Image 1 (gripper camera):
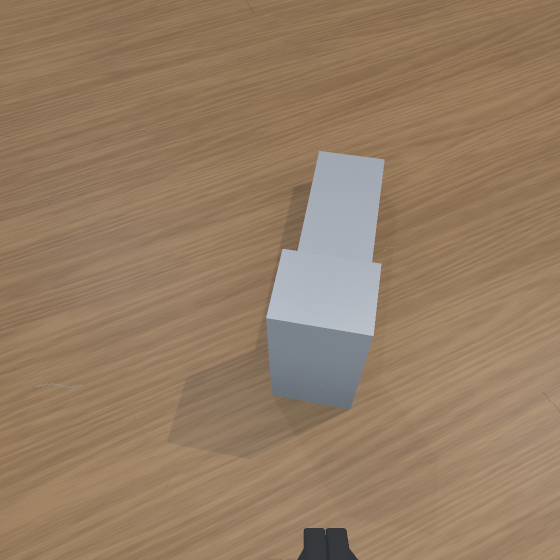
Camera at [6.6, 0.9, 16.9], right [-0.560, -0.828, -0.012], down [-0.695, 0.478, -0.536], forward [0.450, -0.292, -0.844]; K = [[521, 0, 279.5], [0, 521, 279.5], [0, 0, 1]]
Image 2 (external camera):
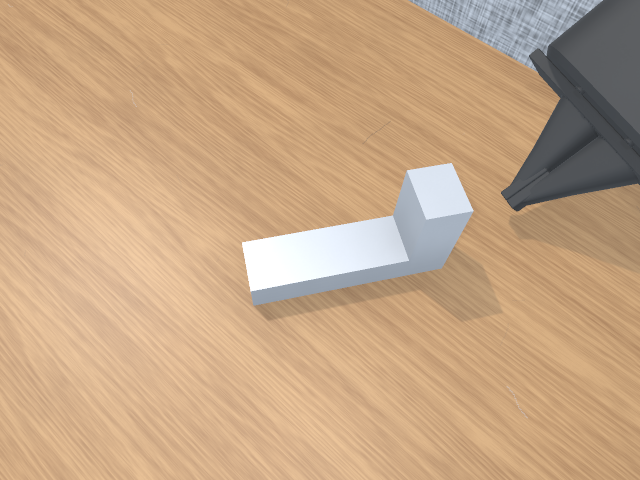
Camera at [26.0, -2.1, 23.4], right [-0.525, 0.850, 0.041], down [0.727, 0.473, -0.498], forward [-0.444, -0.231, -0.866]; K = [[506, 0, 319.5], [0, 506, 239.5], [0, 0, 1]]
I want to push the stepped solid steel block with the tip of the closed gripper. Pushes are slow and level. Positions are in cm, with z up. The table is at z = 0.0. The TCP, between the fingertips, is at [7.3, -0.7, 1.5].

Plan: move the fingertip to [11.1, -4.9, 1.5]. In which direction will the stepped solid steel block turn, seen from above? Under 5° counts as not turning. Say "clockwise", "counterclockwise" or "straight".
counterclockwise

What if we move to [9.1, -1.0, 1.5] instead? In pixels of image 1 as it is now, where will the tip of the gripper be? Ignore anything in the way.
[294, 477]

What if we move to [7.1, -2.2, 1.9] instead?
[376, 515]
